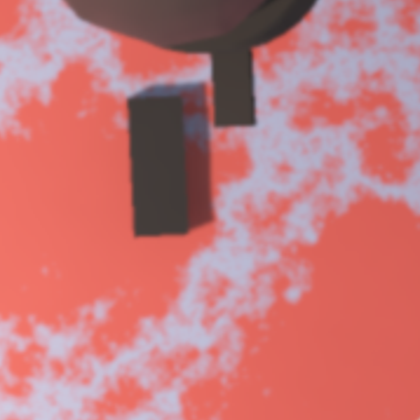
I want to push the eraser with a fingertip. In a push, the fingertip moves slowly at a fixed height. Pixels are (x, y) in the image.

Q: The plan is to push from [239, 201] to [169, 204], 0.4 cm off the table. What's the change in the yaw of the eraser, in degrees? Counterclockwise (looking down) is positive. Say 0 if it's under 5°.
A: -26
